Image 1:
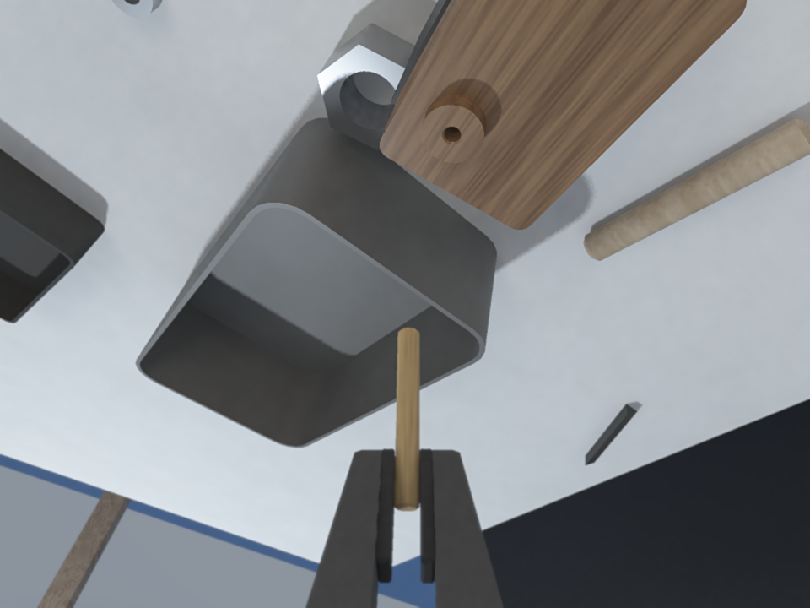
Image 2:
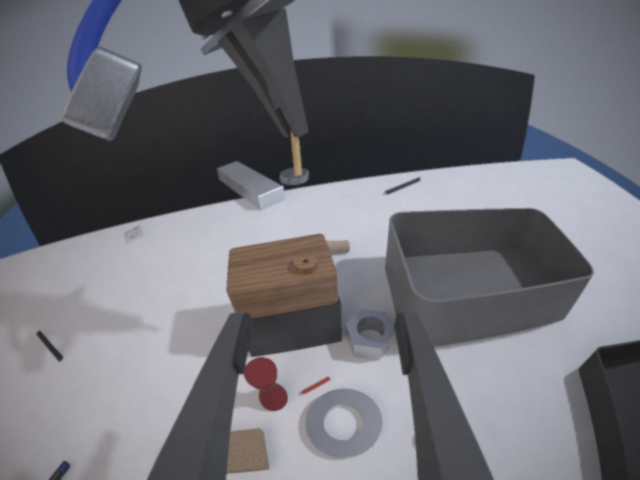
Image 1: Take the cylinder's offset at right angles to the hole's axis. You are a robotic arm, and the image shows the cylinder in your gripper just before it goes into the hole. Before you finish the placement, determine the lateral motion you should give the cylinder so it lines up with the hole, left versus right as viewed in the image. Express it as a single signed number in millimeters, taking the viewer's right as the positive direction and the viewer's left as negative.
-1.5 mm

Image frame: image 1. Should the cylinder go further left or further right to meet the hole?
left

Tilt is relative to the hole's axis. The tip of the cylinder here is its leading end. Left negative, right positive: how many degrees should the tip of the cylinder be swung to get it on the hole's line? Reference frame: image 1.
11.5°

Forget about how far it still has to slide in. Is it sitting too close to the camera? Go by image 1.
No

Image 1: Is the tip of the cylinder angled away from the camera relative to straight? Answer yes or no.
no
